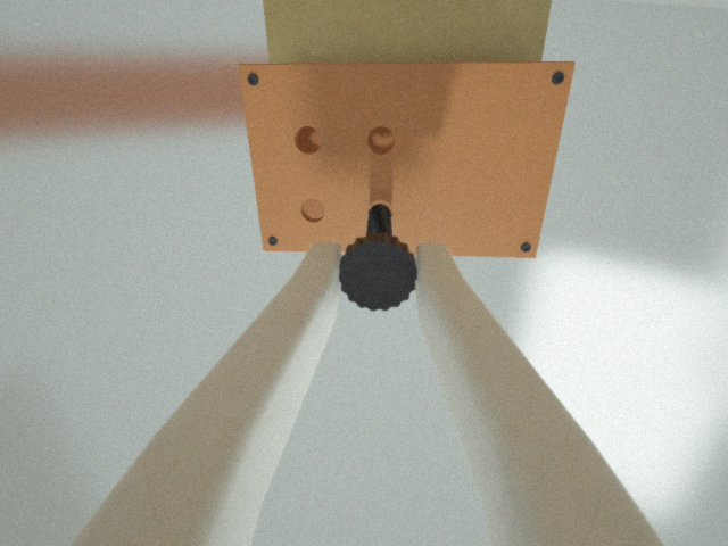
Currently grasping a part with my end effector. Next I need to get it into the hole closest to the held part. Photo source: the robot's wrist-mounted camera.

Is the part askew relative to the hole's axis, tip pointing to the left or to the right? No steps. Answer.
left
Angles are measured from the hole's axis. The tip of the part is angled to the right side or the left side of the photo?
It is angled to the left side.
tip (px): (379, 214)
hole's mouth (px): (380, 212)
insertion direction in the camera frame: [0.08, -0.45, 0.89]
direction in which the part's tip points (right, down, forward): [0.04, -0.46, 0.89]
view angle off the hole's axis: 18°
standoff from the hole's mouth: 3.7 mm
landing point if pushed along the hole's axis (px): (380, 211)
